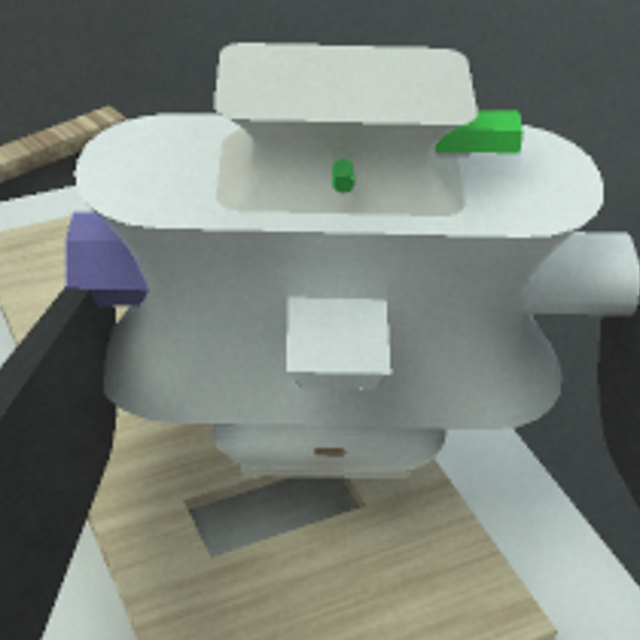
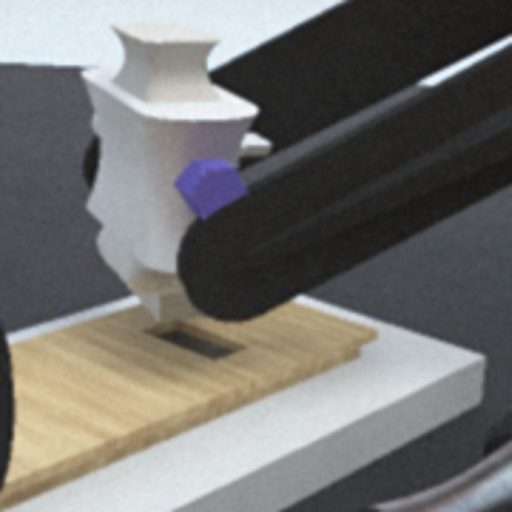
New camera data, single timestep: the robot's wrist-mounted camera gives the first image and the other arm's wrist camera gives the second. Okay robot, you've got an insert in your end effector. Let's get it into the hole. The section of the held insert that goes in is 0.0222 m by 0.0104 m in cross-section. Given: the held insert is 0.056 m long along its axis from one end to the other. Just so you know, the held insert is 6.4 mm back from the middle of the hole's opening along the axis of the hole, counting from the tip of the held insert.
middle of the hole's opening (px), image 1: (274, 503)
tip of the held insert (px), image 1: (325, 449)
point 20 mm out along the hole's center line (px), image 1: (276, 396)
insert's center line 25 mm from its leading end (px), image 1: (333, 306)
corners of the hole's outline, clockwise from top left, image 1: (182, 500), (333, 453), (366, 505), (211, 557)
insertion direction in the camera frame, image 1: [-0.03, 0.76, 0.65]
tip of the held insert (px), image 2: (166, 302)
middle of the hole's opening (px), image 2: (194, 339)
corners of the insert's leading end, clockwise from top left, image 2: (129, 288), (172, 284), (205, 316), (159, 322)
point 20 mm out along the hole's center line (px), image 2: (194, 247)
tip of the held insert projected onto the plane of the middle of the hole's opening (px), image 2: (166, 330)
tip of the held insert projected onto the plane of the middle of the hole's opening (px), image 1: (323, 482)
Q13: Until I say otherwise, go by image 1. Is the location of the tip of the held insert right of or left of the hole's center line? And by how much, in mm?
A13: right, 6.5 mm
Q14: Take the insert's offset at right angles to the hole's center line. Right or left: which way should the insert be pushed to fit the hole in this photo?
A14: It should be pushed to the left.
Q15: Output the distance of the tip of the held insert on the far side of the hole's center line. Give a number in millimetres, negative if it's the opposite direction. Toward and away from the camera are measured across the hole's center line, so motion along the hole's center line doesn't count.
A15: 4.1
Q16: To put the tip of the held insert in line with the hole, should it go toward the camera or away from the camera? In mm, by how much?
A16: toward, 4.1 mm
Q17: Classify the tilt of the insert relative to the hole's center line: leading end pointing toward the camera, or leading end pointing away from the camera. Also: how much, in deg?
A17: 0°
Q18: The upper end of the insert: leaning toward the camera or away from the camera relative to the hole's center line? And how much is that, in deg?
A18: 0°
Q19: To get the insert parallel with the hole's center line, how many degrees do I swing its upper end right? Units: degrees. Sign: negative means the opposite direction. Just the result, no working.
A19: 0
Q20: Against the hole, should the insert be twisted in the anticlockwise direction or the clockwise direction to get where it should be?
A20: anticlockwise
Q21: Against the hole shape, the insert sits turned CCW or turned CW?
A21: CW
